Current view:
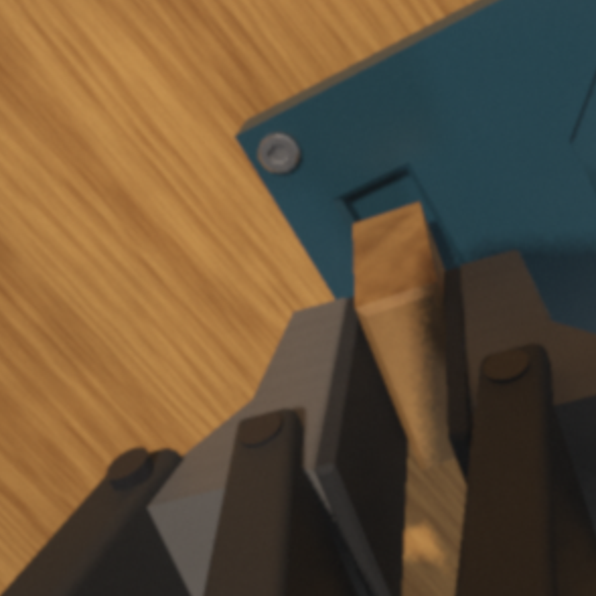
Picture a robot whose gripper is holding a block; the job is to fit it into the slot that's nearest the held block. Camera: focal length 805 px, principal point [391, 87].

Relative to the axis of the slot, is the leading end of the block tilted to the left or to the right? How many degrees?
Left, 6 deg
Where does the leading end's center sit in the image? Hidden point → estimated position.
[412, 281]
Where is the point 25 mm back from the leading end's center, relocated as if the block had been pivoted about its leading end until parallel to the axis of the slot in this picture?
[408, 380]
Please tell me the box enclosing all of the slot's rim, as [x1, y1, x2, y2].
[341, 171, 483, 335]
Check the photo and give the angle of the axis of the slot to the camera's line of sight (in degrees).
28 deg
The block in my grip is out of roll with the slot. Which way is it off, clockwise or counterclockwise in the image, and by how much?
Clockwise, by 10°.
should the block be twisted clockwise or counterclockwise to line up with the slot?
counterclockwise
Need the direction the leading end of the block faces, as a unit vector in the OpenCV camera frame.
[-0.06, -0.29, 0.96]
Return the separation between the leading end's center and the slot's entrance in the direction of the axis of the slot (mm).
8.2 mm
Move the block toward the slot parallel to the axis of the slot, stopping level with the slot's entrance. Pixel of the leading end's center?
[414, 257]
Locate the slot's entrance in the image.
[413, 255]
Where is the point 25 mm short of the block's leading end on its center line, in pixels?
[429, 383]
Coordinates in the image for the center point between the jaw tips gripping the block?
[426, 345]
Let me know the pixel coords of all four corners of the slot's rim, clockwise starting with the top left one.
[341, 202], [406, 171], [483, 307], [420, 335]
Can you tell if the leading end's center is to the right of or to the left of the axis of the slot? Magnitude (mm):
Right, 0.1 mm
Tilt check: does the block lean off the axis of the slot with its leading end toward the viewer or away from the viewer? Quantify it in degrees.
Toward, 1 deg
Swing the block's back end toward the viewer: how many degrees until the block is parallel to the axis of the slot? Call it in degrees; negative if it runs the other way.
1
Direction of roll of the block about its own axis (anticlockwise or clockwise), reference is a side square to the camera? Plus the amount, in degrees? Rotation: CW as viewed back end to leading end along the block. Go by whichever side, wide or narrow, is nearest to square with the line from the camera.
Anticlockwise, 10 deg
